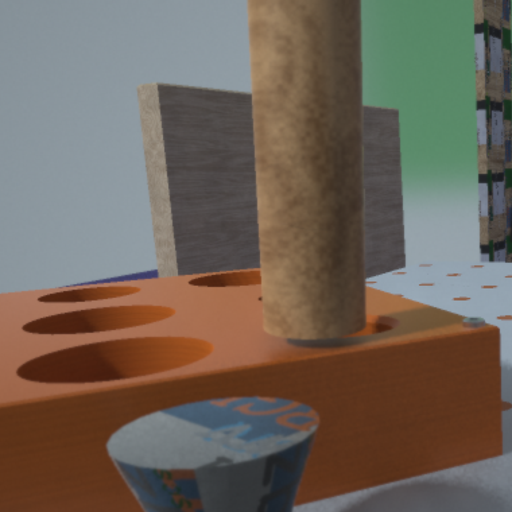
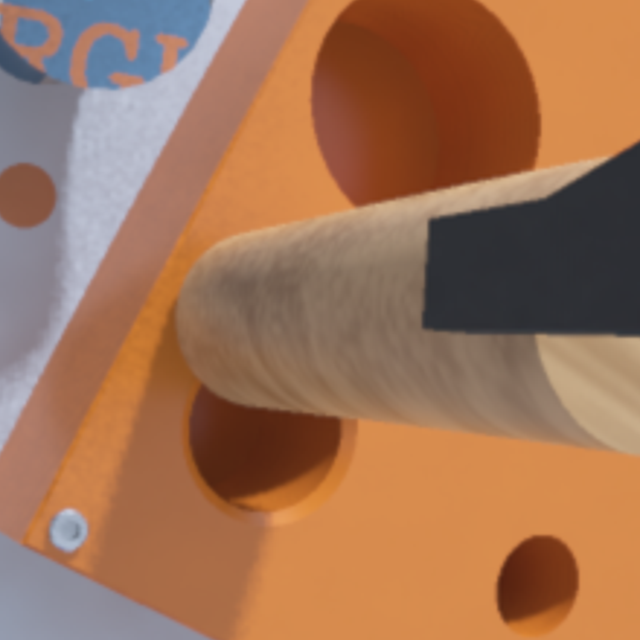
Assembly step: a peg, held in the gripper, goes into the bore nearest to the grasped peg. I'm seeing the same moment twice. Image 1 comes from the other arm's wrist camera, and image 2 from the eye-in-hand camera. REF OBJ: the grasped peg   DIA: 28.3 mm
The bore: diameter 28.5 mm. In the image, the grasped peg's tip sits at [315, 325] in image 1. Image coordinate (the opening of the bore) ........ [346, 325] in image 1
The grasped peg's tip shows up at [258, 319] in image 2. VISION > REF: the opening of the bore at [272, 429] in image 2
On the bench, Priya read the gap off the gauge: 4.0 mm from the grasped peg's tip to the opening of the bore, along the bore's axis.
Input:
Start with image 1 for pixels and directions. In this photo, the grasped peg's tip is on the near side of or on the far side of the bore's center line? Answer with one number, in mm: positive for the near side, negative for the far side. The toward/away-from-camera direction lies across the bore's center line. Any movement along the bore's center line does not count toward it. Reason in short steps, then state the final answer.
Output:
Image 1: leading end at [315, 325], bore at [346, 325]
Image 2: leading end at [258, 319], bore at [272, 429]
Let g be the gap along the axis, d the offset away from image 1's camera, and s the offset to the right in image 1
s ≈ -9.0 mm
In image 1 it looks 0.5 mm out along the axis: 0.98 g + 0.2 d = 0.5
In image 2 it looks -17.4 mm across the axis (down is positive): 0.62 d + 0.78 s = -17.4
Solving: g = 3.9 mm, d = -16.7 mm
Final answer: 16.7
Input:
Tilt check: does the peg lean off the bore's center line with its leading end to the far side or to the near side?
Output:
far side
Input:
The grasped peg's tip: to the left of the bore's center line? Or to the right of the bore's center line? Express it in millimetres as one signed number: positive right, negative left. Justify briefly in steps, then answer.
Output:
Leading end at [315, 325], bore at [346, 325]
Gap along the axis ≈ 4.0 mm
Pushed straight in, it lands at [316, 339]
Its miss has a component of 31.0 px left
Scale that way ≈ 3.46 px/mm
Offset = 31.0 / 3.46 = 9.0 mm
Final answer: -9.0
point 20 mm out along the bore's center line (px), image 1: [342, 259]
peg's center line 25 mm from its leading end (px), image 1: [312, 236]
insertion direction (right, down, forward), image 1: [0.04, 0.98, 0.20]
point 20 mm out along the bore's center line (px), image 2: [327, 438]
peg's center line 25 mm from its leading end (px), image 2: [320, 316]
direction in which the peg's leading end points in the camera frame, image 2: [-0.33, -0.09, 0.94]
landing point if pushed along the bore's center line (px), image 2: [249, 319]
